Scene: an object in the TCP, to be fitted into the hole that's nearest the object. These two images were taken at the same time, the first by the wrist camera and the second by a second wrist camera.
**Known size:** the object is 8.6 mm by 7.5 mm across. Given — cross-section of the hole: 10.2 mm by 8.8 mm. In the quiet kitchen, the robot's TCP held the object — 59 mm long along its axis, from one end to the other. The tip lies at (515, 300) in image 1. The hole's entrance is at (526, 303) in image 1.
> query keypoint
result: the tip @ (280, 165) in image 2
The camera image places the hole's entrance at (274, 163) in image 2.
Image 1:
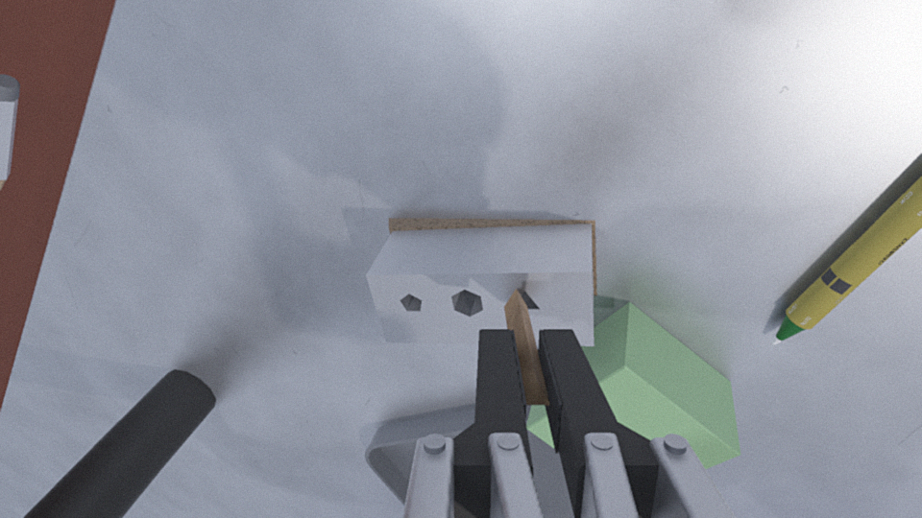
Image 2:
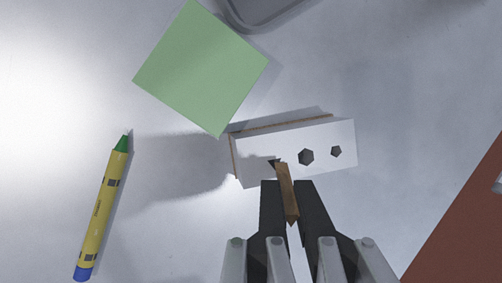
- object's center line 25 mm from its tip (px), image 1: (522, 333)
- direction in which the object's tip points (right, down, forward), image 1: [0.00, -0.35, 0.94]
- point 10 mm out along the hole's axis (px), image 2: (278, 166)
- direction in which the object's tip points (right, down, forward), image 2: [0.00, -0.35, 0.94]
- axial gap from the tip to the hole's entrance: 1.3 mm
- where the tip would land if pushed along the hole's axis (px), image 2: (280, 165)
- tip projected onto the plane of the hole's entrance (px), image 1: (516, 298)
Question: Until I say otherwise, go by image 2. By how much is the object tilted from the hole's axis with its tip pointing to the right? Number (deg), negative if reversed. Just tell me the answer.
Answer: 11
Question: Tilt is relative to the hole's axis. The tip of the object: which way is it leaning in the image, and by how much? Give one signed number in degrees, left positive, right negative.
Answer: -11°
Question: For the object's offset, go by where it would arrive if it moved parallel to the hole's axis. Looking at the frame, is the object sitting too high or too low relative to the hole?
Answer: Too low
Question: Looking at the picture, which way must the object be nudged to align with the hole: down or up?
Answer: Up
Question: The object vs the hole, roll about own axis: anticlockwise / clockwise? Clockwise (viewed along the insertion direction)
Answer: clockwise
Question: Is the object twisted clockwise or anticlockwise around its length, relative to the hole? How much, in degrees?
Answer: 8° clockwise
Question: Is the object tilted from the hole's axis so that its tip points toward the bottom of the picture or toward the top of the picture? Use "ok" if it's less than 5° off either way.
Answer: up
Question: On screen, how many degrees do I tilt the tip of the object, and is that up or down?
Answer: 13°, down
